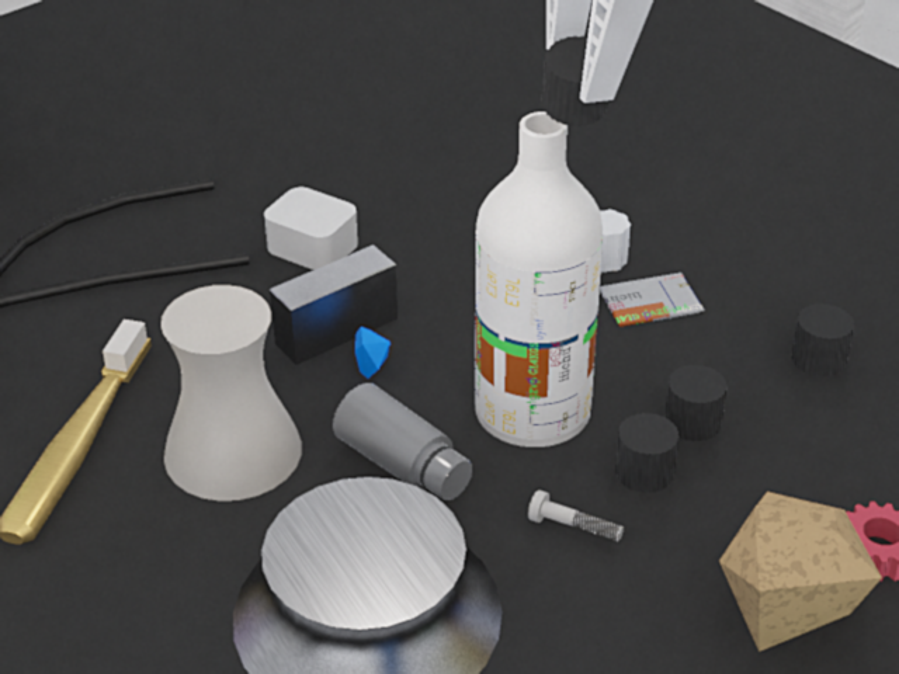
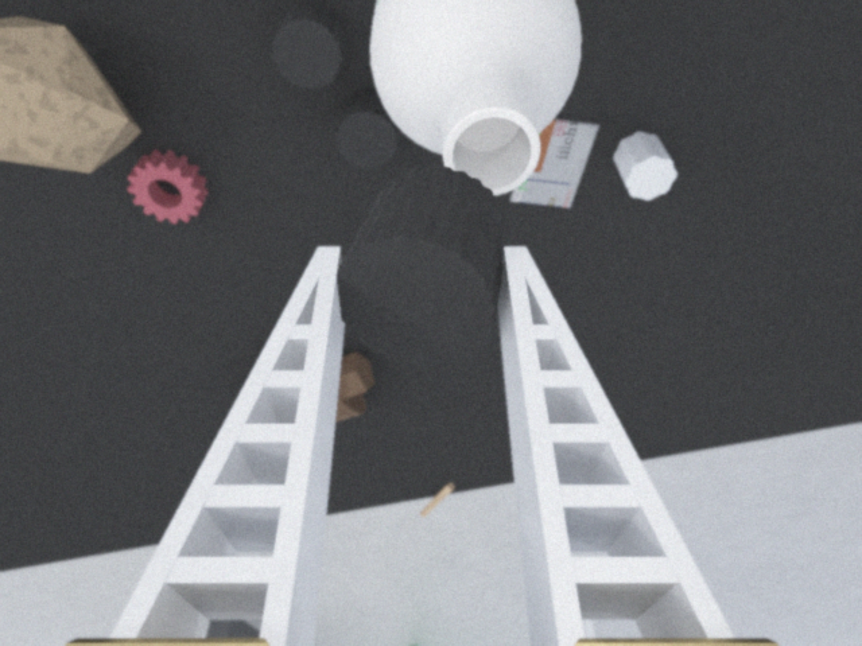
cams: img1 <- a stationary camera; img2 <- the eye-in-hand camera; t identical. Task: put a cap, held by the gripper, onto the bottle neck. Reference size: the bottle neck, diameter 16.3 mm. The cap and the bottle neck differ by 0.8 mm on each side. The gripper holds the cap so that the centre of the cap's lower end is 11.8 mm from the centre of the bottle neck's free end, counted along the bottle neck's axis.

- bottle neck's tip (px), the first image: (543, 124)
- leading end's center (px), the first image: (574, 103)
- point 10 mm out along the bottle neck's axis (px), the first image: (544, 99)
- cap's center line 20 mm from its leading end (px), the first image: (579, 59)
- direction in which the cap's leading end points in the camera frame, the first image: [-0.02, 0.61, 0.79]
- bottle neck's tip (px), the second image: (491, 155)
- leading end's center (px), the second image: (439, 230)
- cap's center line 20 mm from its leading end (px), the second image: (412, 306)
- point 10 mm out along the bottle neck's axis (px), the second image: (497, 186)
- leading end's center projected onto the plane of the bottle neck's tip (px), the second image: (438, 191)
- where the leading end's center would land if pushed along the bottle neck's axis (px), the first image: (572, 132)
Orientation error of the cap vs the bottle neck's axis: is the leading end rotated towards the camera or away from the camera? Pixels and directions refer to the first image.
away
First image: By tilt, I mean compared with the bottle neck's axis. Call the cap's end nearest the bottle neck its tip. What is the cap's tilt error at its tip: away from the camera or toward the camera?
The tip is off by 12.4° away from the camera.
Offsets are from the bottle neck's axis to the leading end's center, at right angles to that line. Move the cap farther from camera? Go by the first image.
Yes
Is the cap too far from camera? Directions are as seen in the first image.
No
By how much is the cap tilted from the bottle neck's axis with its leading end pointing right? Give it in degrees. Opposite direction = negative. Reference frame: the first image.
-2.2
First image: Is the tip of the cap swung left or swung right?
It's swung left.
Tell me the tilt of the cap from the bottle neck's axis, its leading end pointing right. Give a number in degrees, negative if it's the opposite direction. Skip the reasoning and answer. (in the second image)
+11.5
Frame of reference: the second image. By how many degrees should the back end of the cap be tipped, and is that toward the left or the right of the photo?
11.5°, toward the right.
